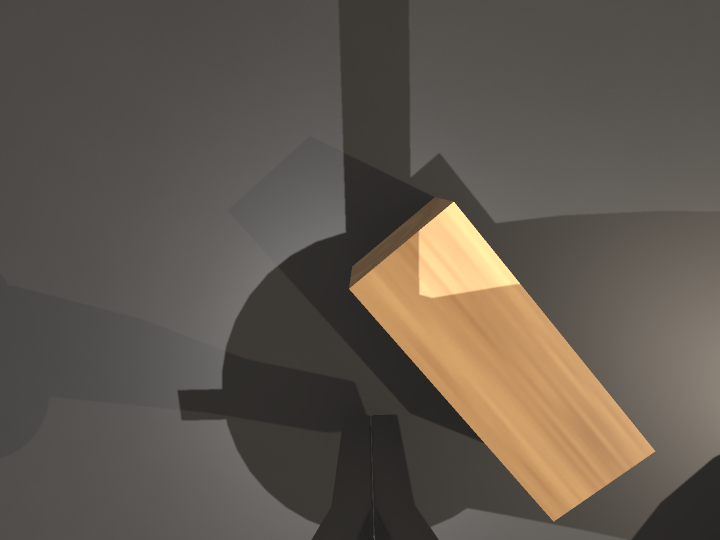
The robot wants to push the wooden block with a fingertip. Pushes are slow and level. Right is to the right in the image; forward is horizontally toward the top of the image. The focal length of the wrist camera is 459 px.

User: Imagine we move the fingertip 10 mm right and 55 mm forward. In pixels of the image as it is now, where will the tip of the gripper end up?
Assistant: [410, 251]

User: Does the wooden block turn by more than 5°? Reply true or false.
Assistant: true

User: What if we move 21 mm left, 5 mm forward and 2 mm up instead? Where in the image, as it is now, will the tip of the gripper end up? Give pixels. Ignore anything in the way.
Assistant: [299, 421]

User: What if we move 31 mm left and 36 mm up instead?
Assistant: [232, 524]

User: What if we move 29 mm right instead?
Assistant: [469, 434]
